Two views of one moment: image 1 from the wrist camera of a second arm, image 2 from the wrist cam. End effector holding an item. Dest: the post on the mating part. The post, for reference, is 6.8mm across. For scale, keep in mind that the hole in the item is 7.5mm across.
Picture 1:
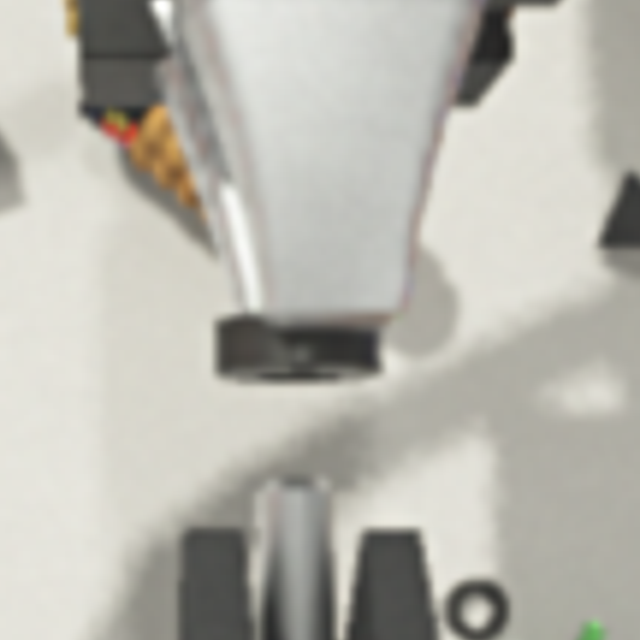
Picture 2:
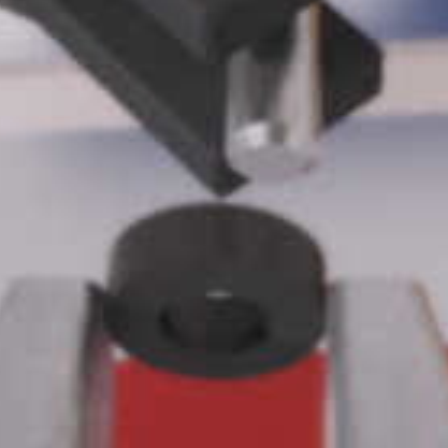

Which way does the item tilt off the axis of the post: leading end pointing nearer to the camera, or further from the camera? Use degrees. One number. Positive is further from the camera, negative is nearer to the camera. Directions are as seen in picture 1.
0

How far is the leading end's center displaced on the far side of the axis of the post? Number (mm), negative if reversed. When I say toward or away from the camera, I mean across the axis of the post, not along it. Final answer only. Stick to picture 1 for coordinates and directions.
-4

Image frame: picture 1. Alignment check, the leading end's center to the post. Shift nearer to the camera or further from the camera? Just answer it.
further
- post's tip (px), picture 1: (296, 479)
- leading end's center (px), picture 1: (298, 376)
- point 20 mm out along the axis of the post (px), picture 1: (293, 255)
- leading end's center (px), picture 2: (217, 264)
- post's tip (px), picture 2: (272, 164)
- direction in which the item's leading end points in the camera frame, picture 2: [0.00, -0.84, 0.54]
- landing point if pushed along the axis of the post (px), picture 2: (221, 163)
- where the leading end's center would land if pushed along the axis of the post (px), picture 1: (300, 476)
